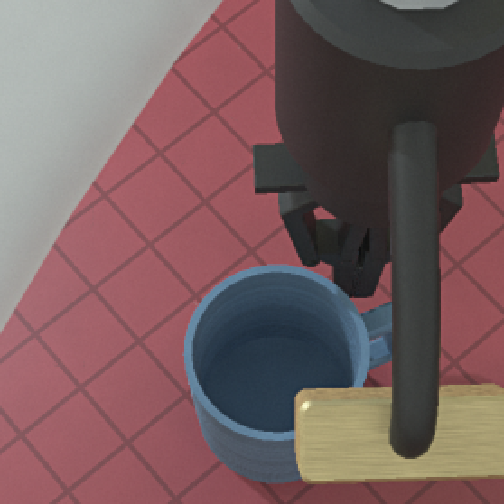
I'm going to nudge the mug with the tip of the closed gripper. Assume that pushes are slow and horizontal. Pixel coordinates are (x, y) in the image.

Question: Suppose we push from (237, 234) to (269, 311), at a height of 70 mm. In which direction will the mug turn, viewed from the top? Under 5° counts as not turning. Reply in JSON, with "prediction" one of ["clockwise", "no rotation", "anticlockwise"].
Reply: {"prediction": "no rotation"}
